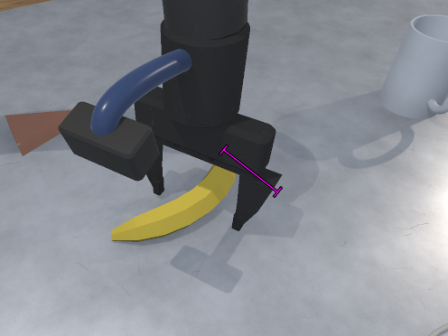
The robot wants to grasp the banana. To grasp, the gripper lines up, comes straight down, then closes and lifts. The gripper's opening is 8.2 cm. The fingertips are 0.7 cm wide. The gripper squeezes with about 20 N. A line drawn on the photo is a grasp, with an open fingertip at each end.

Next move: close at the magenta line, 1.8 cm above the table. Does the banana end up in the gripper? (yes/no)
no
